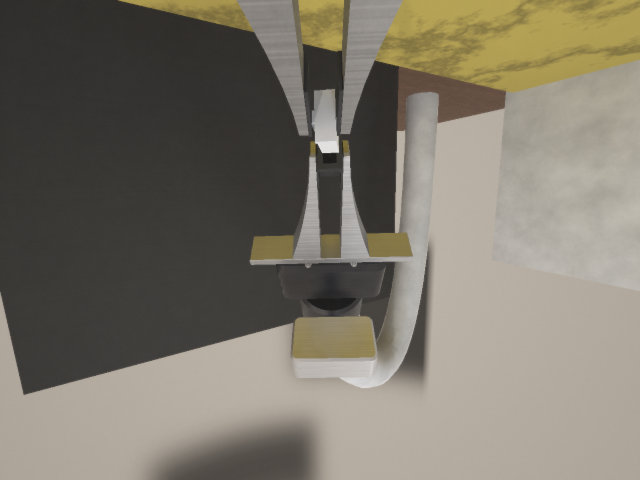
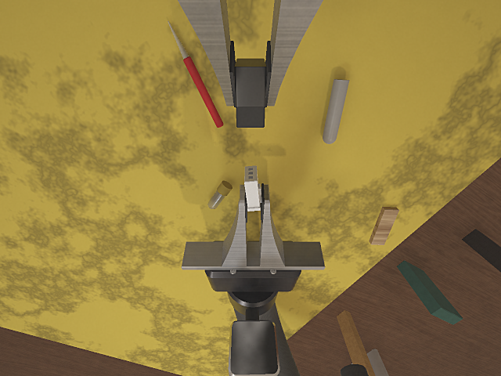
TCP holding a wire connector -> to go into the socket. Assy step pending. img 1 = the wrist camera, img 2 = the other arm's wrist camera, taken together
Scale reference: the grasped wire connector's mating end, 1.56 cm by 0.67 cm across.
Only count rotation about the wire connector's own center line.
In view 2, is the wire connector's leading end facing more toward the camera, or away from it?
Toward
